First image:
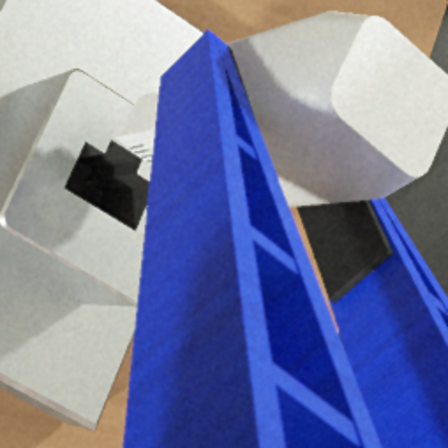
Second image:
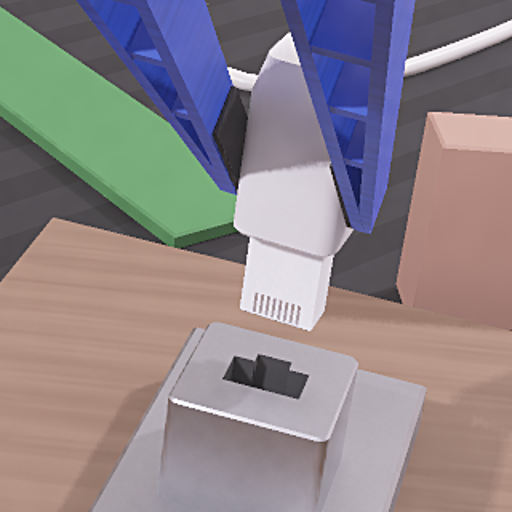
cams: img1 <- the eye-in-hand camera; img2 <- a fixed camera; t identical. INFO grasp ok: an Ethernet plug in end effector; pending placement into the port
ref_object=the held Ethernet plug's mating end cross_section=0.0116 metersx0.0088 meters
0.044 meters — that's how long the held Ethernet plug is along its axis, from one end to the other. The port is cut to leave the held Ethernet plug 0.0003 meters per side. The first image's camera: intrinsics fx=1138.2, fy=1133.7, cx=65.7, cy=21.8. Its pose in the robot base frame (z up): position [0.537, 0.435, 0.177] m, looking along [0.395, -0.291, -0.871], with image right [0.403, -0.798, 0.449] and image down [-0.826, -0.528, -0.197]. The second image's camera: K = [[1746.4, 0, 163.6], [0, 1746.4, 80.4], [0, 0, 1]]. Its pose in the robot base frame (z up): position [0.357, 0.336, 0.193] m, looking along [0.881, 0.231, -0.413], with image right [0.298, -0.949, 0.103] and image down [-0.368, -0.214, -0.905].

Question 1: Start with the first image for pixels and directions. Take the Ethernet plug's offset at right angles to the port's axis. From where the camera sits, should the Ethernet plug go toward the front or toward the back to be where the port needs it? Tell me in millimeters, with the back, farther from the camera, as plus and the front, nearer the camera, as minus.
-3 mm
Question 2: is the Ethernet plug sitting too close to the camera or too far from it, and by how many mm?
too far from the camera, 3 mm
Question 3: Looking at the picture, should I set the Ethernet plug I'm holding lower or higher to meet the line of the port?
lower
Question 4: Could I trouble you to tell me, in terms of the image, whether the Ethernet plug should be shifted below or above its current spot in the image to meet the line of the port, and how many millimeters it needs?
Below, 5 mm
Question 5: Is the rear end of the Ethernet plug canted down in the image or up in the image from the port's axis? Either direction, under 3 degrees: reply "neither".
neither
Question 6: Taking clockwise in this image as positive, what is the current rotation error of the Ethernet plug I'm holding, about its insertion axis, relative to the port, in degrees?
+5.9°
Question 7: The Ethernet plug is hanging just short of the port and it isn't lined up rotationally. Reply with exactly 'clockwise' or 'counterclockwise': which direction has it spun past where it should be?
clockwise
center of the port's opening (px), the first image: (110, 186)
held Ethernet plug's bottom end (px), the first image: (159, 143)
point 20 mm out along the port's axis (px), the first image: (191, 174)
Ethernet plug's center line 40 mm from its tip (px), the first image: (369, 101)
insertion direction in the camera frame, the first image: [-0.45, 0.20, 0.87]
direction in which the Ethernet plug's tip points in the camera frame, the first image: [-0.45, 0.20, 0.87]
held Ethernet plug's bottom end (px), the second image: (282, 311)
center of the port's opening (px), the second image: (266, 377)
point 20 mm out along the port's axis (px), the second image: (283, 265)
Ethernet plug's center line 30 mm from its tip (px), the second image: (308, 138)
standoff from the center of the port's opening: 9 mm
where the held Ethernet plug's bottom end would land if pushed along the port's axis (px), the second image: (274, 358)
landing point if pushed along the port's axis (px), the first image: (126, 149)
